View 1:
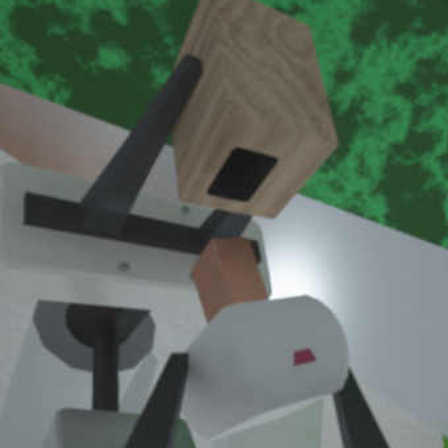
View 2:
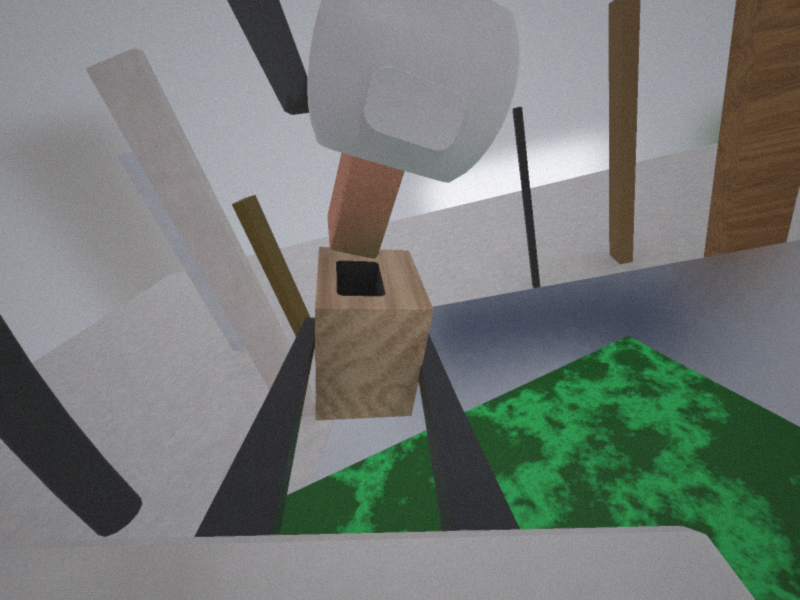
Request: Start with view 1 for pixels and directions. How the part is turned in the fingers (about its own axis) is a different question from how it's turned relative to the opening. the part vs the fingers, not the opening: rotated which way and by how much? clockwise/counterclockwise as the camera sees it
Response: clockwise, 23.0°

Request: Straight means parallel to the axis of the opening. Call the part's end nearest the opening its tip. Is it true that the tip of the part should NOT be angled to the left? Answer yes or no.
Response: yes

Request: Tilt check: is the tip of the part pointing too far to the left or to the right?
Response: left

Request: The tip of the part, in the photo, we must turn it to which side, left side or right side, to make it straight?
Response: right

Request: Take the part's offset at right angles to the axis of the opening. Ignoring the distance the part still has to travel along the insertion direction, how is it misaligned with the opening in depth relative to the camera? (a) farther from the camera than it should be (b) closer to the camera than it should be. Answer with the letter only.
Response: a

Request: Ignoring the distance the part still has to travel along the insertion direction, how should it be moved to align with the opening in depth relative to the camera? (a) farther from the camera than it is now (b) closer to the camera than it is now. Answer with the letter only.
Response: b

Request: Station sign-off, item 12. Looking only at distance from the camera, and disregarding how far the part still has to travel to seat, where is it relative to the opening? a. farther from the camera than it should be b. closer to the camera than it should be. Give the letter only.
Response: a

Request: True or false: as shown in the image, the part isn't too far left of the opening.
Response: False

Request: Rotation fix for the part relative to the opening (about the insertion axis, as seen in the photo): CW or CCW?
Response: CW

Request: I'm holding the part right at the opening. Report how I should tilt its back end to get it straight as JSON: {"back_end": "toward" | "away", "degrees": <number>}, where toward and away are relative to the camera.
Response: {"back_end": "toward", "degrees": 5.6}
